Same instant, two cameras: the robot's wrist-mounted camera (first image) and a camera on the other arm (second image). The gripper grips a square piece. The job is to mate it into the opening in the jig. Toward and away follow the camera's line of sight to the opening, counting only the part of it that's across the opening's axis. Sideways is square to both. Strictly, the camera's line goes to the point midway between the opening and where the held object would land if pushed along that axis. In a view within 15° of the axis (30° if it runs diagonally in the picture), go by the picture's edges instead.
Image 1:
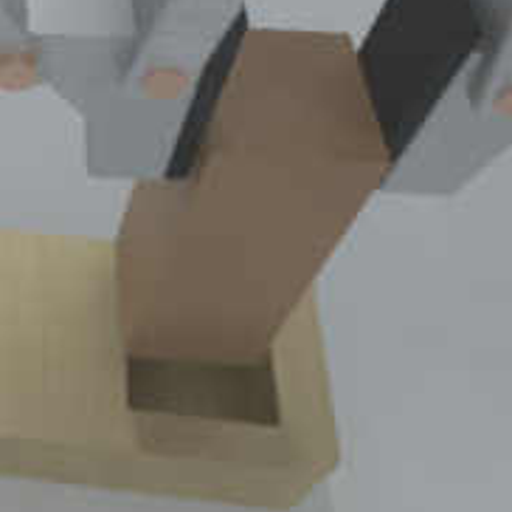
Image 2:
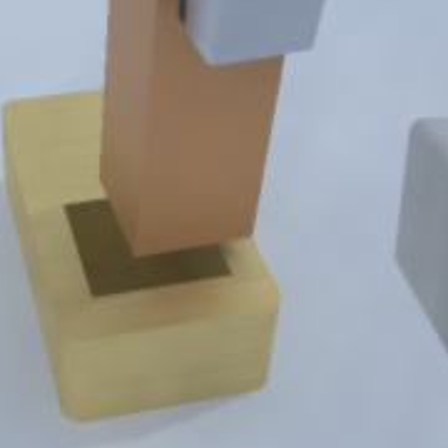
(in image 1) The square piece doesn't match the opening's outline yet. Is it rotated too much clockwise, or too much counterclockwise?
It's rotated too much counterclockwise.
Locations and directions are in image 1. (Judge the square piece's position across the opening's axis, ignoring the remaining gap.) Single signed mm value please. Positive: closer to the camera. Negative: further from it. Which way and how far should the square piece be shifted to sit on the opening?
3.7
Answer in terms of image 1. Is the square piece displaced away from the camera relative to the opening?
Yes
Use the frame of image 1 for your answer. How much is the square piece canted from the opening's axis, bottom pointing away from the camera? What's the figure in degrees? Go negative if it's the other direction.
-2
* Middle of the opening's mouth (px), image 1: (198, 346)
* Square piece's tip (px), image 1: (181, 301)
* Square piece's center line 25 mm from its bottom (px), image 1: (223, 215)
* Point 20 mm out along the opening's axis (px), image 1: (231, 287)
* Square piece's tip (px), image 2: (173, 206)
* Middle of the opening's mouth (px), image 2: (144, 238)
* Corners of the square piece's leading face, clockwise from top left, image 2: (98, 178), (208, 161), (252, 236), (134, 257)
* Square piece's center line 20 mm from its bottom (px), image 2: (184, 107)
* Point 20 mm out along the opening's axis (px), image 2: (148, 140)
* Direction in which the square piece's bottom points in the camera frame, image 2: [-0.04, 0.79, 0.61]
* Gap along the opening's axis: 3.3 mm
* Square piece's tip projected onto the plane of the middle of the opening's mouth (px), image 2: (172, 221)
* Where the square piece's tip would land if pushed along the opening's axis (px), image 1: (177, 310)
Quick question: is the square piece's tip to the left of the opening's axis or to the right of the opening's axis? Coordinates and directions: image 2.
Right
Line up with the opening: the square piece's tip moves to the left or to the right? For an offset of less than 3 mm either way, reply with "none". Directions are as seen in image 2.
Left
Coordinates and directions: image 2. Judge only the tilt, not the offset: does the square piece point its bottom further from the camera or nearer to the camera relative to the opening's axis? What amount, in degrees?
0 deg
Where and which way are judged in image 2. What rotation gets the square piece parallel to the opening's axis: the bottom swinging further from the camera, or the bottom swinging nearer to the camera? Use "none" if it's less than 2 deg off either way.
none
